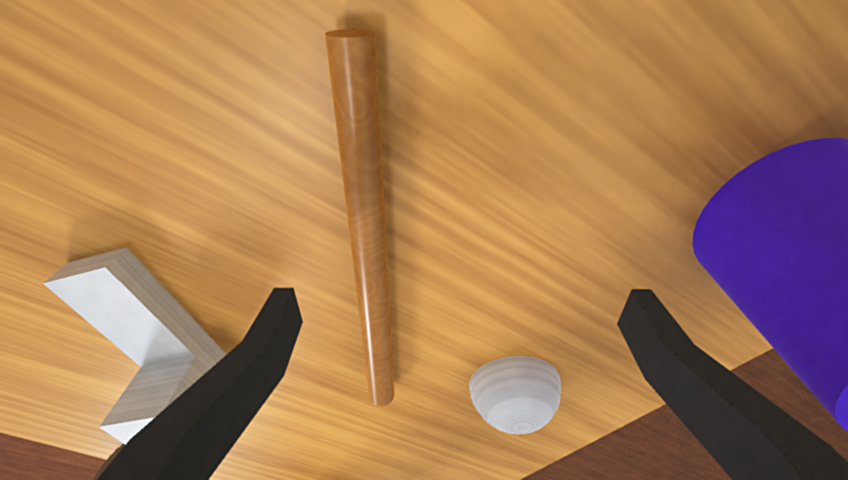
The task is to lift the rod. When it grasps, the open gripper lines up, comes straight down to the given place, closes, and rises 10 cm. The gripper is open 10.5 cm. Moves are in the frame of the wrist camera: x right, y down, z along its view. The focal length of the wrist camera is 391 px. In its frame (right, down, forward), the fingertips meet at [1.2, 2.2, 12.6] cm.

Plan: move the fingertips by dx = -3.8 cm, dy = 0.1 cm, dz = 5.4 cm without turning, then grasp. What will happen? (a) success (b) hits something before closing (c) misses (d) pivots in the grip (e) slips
c

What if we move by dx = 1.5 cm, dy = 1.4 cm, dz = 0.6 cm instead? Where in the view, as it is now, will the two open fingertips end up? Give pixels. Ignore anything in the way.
[349, 342] and [660, 344]

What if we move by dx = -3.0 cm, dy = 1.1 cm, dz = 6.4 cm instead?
[280, 306] and [495, 307]
